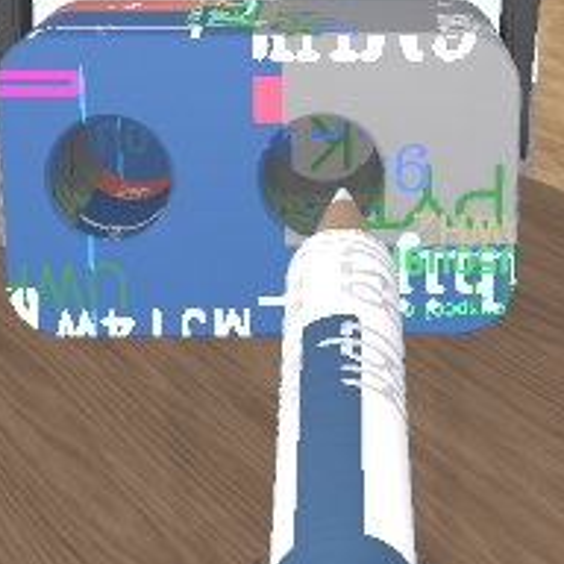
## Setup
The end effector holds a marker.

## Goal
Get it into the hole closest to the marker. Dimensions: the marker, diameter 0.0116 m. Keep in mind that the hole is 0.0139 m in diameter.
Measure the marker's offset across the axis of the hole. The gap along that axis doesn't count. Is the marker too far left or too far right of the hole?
right
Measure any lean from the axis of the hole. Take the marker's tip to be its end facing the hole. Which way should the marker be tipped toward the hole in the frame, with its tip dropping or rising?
dropping
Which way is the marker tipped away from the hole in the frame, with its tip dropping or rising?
rising
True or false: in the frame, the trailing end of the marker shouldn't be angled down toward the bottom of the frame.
True
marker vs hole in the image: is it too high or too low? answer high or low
low
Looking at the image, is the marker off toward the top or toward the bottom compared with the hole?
It's off toward the bottom of the image.
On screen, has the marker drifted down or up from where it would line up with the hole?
Down
